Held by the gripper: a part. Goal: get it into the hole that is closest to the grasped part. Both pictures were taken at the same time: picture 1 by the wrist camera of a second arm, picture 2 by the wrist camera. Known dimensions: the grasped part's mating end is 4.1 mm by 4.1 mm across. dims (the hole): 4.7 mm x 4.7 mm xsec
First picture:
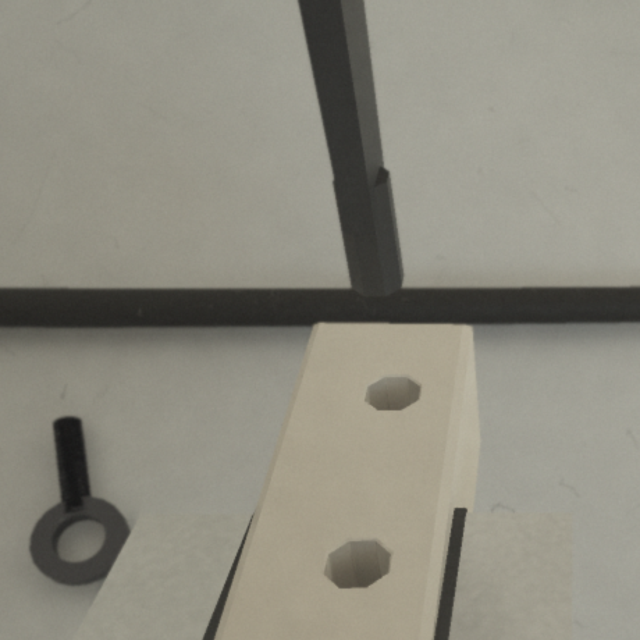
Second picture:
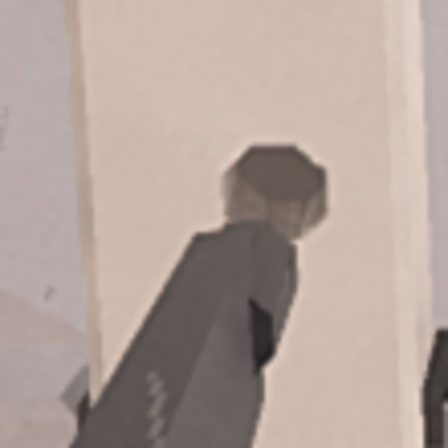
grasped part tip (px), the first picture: [378, 283]
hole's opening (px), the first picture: [392, 392]
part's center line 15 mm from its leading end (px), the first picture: [351, 113]
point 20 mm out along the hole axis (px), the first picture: [365, 194]
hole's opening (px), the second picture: [274, 194]
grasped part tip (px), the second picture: [250, 264]
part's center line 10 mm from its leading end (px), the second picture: [221, 339]
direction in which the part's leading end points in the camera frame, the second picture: [-0.10, -0.24, 0.97]
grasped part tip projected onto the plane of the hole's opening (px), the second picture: [274, 190]
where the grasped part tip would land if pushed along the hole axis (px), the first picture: [392, 390]
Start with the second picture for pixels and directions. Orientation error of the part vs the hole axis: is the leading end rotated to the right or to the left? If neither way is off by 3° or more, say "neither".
neither
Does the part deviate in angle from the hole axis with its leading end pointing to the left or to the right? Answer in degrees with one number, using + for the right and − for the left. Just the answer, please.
1
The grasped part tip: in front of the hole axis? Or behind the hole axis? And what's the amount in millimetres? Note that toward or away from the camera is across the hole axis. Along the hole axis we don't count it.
0.2 mm in front
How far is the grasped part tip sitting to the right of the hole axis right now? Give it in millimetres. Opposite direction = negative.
-0.1
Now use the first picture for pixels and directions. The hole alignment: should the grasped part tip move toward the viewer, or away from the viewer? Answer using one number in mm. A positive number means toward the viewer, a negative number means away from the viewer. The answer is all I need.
0.2
